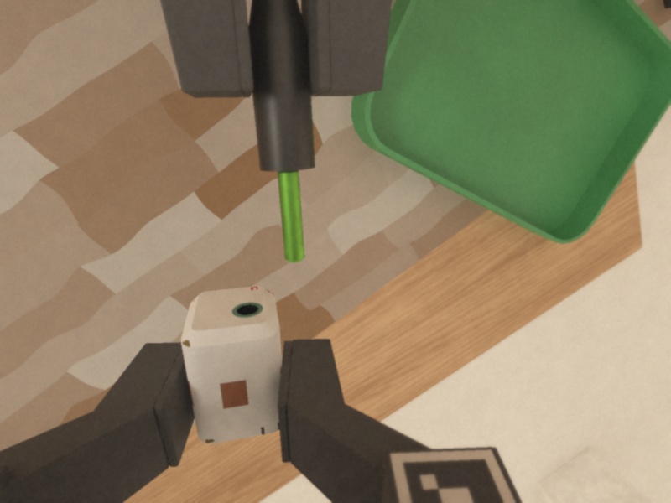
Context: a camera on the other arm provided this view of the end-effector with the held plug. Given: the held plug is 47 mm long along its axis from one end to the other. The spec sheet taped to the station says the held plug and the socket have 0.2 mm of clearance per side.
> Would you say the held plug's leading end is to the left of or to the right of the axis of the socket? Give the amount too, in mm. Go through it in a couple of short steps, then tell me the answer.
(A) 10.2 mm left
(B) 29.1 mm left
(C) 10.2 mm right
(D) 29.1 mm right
Leading end at (294, 260), socket at (247, 309)
Gap along the axis ≈ 10.3 mm
Pushed straight in, it lands at (297, 305)
Its miss has a component of 49.9 px right
Scale that way ≈ 4.91 px/mm
Offset = 49.9 / 4.91 = 10.2 mm
Answer: C
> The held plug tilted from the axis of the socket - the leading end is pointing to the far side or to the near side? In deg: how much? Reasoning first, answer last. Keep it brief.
If it were straight, the held plug would be seen about 68° from end-on
It's seen about 71° from end-on
Its back end leans 71 - 68 = 3° to the far side, so its leading end points to the near side
Answer: Near side, 3°
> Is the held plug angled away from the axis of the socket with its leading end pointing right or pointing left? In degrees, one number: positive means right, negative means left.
1
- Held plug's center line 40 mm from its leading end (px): (277, 35)
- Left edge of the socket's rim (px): (236, 310)
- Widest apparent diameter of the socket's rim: 22 px
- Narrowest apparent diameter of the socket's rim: 11 px
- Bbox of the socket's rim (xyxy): [236, 304, 258, 315]
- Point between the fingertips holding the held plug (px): (282, 93)
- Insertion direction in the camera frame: [0.01, 0.93, 0.35]
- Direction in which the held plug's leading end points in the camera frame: [0.04, 0.95, 0.30]
